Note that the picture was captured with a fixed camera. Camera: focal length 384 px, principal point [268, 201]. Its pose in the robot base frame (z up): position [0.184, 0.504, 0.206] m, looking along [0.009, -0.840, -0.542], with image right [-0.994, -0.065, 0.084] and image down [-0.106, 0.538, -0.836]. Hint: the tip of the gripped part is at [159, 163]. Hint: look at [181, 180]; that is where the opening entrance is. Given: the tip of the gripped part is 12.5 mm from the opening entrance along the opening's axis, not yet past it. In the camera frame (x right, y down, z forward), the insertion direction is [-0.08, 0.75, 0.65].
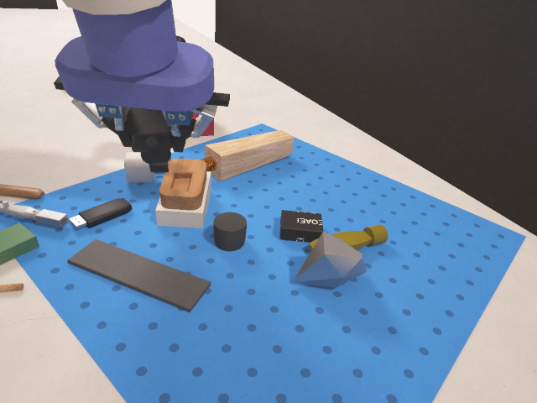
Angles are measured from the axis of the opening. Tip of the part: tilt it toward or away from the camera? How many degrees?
Toward, 10°
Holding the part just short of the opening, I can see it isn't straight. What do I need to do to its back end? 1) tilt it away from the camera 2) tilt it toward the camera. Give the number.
1
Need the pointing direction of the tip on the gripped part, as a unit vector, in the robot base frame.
[0.00, -0.31, -0.95]
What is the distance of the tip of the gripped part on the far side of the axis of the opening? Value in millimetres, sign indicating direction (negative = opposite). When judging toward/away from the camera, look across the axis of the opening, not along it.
12
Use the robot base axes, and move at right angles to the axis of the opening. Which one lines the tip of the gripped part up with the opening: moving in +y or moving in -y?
+y
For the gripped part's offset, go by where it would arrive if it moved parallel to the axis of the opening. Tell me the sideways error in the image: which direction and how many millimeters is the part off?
Left, 18 mm
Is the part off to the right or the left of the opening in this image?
The left
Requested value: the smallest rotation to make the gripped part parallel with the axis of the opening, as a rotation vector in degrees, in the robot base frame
[10, 0, 0]
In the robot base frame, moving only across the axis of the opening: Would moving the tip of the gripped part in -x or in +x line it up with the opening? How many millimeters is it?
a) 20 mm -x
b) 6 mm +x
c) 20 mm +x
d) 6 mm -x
a
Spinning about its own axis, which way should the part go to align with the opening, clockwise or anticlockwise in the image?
It should go clockwise.
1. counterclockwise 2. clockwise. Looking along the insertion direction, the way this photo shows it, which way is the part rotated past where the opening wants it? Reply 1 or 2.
1
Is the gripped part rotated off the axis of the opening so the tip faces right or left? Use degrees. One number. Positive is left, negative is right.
-4
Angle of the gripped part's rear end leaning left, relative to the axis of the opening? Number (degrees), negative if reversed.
4
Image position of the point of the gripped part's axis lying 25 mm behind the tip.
[154, 142]
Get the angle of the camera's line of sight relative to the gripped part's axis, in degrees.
45°
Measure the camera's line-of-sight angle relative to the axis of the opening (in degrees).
52°
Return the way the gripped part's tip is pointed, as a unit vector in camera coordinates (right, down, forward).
[-0.06, 0.63, 0.78]
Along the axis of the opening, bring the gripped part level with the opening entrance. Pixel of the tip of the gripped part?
[160, 174]
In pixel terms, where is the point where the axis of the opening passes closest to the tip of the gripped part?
[180, 169]
